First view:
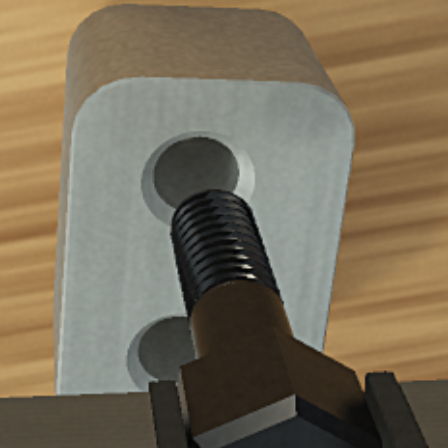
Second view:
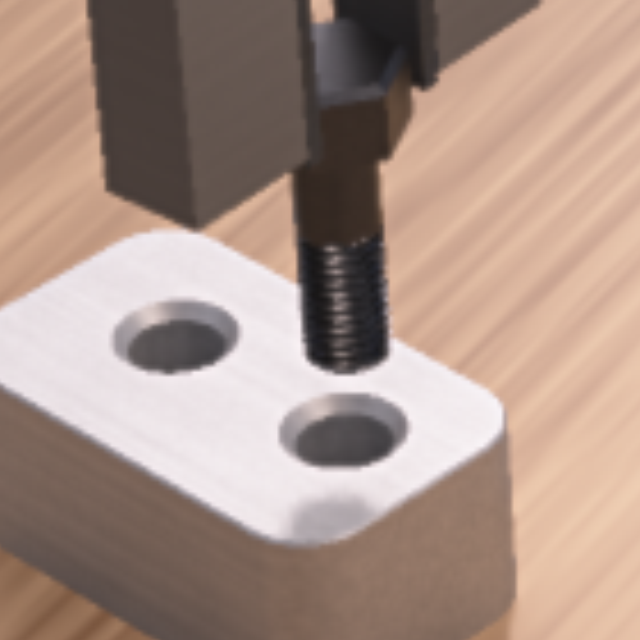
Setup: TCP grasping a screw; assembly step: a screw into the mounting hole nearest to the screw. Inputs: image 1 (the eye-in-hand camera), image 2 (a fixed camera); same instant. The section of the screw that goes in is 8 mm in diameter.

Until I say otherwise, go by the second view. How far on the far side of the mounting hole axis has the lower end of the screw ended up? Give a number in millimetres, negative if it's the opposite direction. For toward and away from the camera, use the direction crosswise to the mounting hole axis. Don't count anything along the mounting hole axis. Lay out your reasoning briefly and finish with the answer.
The second view: tip at [348, 350], mounting hole at [343, 430]
The first view: tip at [211, 224], mounting hole at [198, 182]
Let g be the gap along the axis, d the offset away from the second view's camera, and s the offset to the right in the second view
s ≈ 0.9 mm
In the second view it looks 7.1 mm out along the axis: 0.8 g + 0.6 d = 7.1
In the first view it looks 0.2 mm across the axis (right is positive): -0.86 d - 0.5 s = 0.2
Solving: g = 9.4 mm, d = -0.8 mm
So: -0.8
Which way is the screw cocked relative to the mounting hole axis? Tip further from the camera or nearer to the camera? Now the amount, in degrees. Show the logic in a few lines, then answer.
Tip at [348, 350]
30 mm back along its center line: [327, 67]
If it were straight, that would be at [327, 67]
The difference has a component of 0.0 px further from the camera
At about 6.41 px/mm, that's 0.0 / 6.41 = 0.0 mm
Its rear end leans asin(0.0 / 30) = 0° that way
So: 0°
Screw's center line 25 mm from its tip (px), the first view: [265, 424]
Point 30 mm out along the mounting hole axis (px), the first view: [254, 393]
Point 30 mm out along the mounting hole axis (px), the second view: [323, 153]
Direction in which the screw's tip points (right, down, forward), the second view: [-0.05, 0.80, 0.59]
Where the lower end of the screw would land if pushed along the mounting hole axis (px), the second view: [354, 434]
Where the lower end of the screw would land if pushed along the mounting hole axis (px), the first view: [197, 171]
